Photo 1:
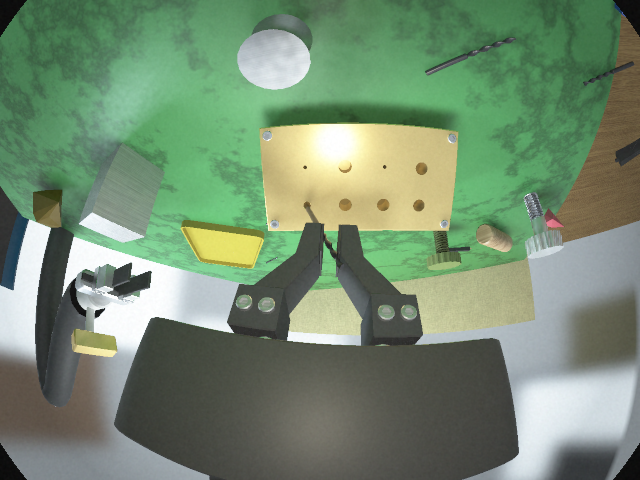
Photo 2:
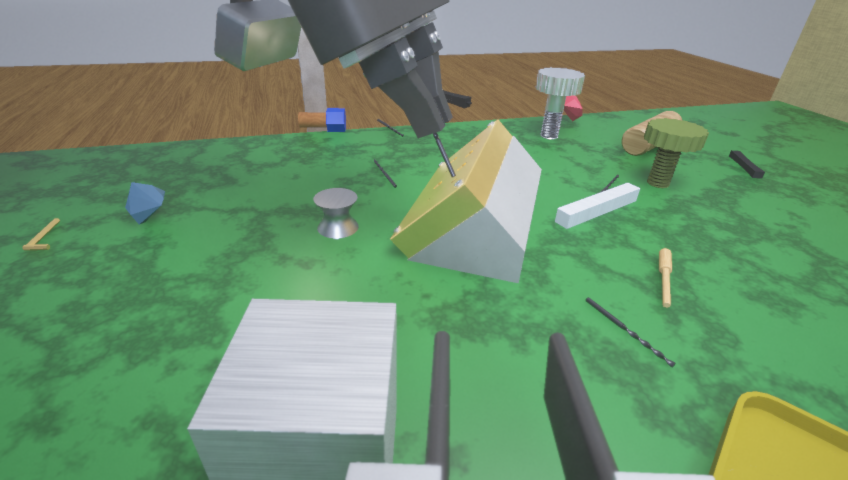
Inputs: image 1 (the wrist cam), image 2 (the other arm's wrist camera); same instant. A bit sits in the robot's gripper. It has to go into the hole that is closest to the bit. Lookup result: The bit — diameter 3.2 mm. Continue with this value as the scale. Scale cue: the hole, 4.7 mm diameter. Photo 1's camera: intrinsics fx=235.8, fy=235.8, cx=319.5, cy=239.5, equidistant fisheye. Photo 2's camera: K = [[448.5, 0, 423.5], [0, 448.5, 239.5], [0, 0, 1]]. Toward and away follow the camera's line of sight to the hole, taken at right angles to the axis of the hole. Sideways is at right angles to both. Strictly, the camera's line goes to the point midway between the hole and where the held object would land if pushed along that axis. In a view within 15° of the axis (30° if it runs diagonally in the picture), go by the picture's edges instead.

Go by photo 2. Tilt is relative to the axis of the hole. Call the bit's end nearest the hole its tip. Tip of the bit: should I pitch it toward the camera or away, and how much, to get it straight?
Away, 14°
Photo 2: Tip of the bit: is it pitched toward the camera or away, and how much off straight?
Toward, 14°
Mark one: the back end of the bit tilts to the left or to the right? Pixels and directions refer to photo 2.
right
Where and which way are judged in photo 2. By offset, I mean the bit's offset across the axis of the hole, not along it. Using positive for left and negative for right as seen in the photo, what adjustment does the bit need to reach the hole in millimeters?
+1.8 mm
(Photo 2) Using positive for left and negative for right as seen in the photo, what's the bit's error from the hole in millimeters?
-1.8 mm
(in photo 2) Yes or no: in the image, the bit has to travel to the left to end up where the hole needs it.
Yes
